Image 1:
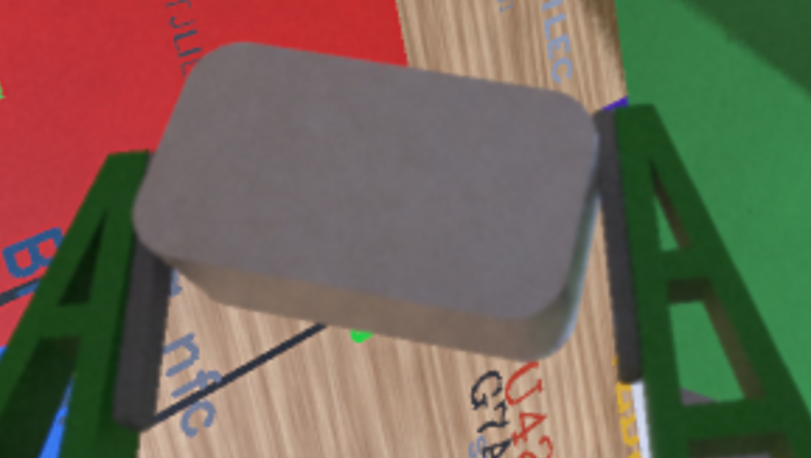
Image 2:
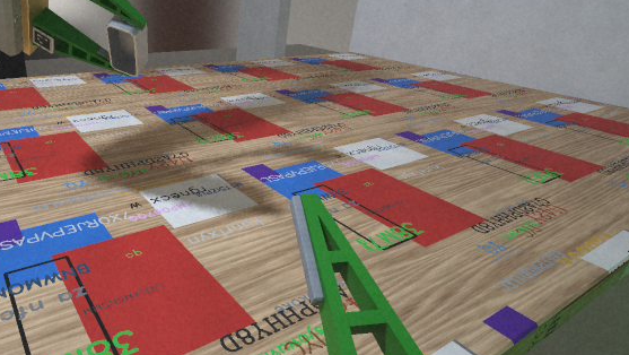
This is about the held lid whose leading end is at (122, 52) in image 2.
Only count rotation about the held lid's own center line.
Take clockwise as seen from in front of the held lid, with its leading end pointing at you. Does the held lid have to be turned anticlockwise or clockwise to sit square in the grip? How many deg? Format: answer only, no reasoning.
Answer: clockwise, 16.0°
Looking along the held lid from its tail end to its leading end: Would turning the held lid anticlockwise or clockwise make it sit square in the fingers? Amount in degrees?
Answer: anticlockwise, 16.0°
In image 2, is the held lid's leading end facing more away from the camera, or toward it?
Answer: toward
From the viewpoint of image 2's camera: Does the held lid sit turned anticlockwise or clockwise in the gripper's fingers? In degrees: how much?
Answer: anticlockwise, 16.0°
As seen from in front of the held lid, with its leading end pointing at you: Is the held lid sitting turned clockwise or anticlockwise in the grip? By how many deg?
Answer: anticlockwise, 16.0°
